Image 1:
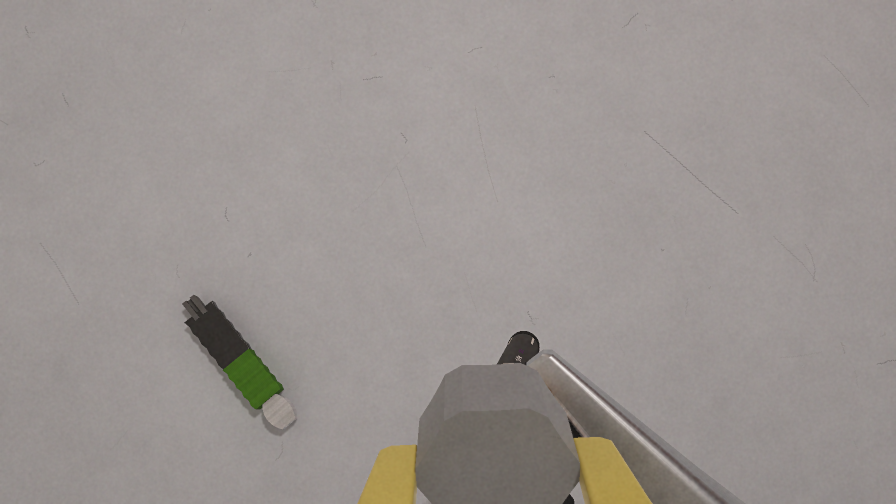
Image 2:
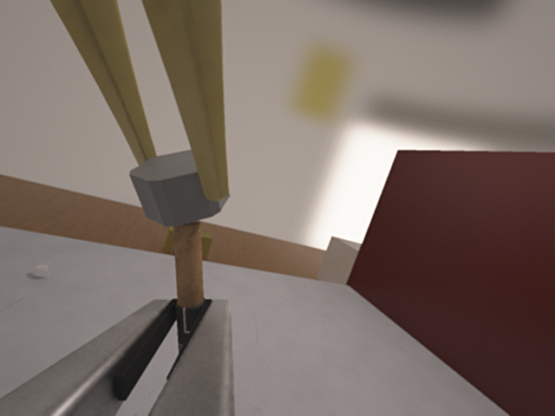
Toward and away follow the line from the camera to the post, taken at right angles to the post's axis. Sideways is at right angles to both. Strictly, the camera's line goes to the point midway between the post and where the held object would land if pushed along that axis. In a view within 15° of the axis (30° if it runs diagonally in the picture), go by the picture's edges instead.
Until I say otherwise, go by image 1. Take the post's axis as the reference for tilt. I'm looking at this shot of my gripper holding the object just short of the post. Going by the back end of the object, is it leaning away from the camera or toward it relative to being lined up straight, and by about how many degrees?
Away from the camera, 15.4°
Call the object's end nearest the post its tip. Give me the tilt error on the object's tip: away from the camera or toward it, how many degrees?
Toward the camera, 15.4°
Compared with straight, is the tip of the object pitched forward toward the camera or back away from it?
The tip is pitched forward toward the camera.
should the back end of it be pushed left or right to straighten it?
left
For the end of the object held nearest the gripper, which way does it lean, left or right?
right
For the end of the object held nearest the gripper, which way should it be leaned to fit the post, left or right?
left
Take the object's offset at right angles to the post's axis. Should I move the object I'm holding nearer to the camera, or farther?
I should move it farther.
